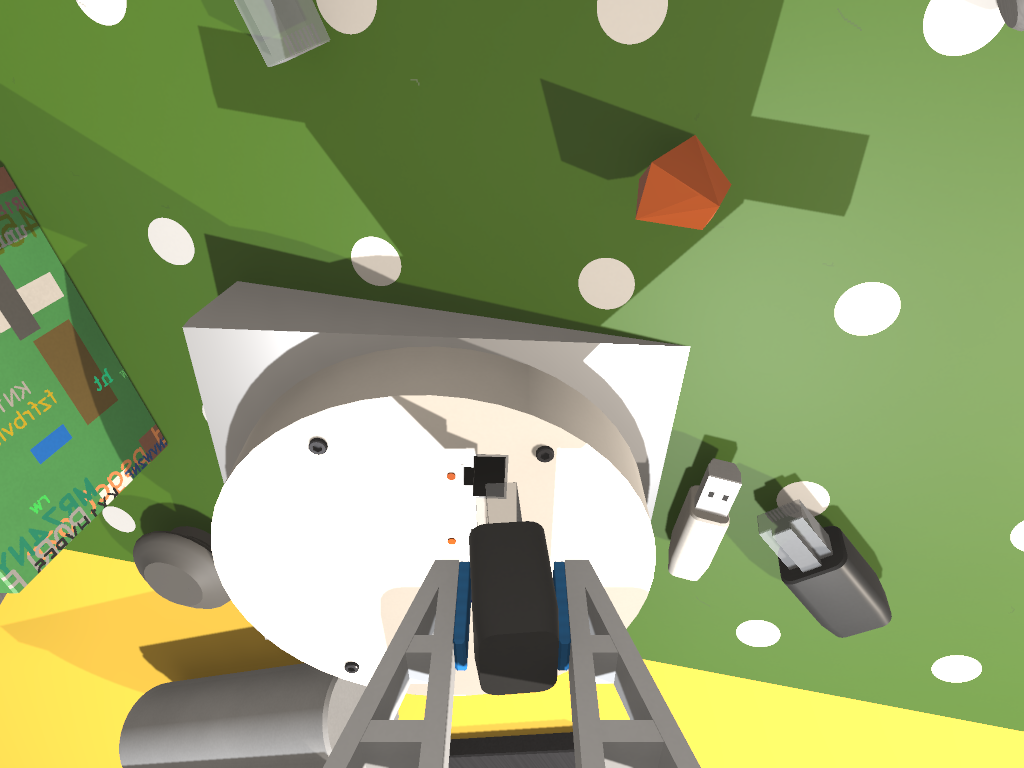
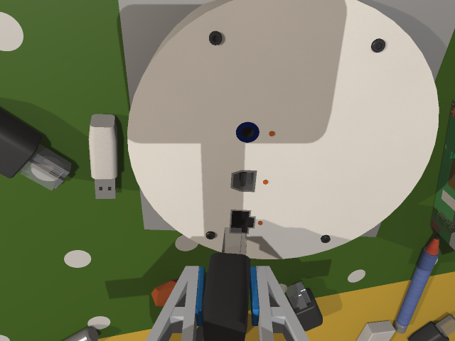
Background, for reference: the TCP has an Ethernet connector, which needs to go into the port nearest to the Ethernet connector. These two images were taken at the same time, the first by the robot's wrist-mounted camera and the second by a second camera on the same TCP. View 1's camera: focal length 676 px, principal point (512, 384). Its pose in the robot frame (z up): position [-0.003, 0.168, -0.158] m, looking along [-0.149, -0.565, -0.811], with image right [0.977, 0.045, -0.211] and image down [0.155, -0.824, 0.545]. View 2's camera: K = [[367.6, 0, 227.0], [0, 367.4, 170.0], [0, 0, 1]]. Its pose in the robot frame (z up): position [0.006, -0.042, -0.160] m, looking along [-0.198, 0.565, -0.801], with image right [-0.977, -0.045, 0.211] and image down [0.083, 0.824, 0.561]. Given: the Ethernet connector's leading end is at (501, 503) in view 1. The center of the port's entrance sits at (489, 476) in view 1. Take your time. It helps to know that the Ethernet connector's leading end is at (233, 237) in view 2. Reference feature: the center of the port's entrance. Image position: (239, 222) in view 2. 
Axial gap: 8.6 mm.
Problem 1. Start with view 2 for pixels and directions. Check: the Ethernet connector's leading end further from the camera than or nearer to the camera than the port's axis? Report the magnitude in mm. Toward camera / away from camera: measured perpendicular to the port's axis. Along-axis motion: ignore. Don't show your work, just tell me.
further, 0.2 mm

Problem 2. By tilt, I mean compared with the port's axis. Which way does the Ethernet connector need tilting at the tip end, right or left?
Left

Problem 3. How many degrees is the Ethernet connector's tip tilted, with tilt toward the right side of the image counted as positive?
5°

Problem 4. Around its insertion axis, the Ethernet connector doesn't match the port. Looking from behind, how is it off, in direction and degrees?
Counter-clockwise by 3°

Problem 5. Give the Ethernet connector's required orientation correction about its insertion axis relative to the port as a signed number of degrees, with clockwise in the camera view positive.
3°

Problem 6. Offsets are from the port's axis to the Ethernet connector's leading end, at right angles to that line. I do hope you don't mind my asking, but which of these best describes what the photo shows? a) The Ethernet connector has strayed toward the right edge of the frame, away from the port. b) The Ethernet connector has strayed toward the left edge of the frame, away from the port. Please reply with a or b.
b

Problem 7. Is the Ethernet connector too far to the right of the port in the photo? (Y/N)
N

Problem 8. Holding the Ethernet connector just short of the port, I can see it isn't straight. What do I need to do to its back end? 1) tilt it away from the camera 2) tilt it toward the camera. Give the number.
2

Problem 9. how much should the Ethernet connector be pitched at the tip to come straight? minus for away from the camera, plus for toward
-3°
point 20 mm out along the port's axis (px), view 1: (486, 543)
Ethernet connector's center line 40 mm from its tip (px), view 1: (518, 663)
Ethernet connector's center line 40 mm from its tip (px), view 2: (223, 332)
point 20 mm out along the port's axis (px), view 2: (241, 258)
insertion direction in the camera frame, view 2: [0.00, -0.57, 0.82]
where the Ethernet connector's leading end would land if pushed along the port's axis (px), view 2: (232, 222)
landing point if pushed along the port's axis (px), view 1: (501, 475)
